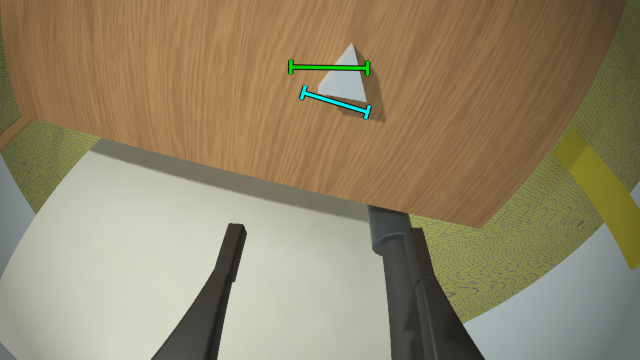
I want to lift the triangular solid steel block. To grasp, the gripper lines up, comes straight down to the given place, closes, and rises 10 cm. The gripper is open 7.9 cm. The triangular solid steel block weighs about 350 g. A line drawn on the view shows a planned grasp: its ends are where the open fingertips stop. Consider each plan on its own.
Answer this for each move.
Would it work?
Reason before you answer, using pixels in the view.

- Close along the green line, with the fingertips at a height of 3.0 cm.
Open fingertips: (290, 66) and (367, 68)
Way in: clear.
Between the pads: nothing. They close 0.2 cm short of it.
Answer: No.

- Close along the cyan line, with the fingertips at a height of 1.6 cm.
Open fingertips: (303, 92) and (367, 112)
Way in: clear.
Between the pads: nothing. They close 0.6 cm to the side of it.
Answer: No.
